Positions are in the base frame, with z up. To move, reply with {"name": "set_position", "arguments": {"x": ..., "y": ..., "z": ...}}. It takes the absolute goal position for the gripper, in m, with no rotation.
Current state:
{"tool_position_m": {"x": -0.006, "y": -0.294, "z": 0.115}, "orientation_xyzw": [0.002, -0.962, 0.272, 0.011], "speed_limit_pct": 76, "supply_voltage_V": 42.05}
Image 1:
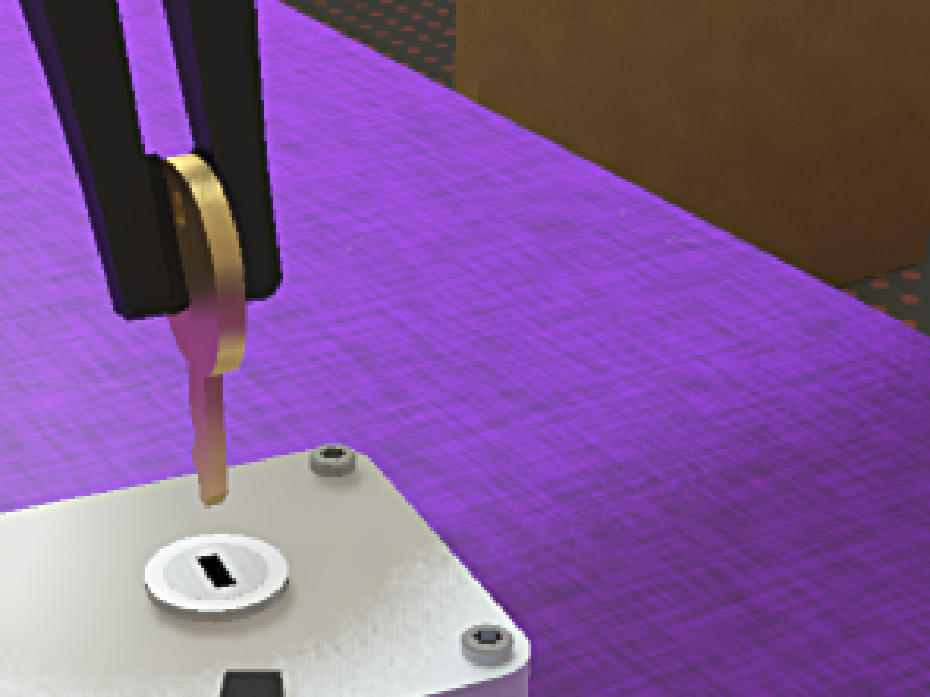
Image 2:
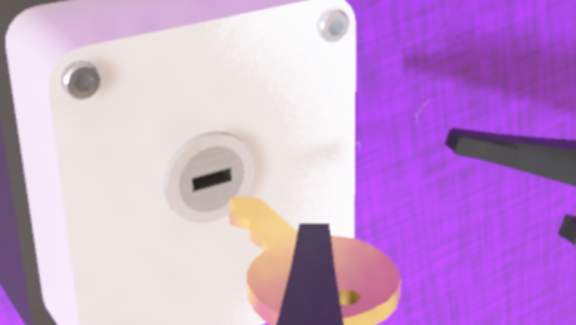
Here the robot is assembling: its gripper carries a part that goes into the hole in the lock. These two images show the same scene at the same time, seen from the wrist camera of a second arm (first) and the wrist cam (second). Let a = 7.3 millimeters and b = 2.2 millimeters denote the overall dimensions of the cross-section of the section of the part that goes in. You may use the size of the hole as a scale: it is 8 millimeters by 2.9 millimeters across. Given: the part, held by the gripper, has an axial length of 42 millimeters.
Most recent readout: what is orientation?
[0.002, -0.962, 0.272, 0.011]
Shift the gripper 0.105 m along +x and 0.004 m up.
{"name": "set_position", "arguments": {"x": 0.099, "y": -0.294, "z": 0.119}}
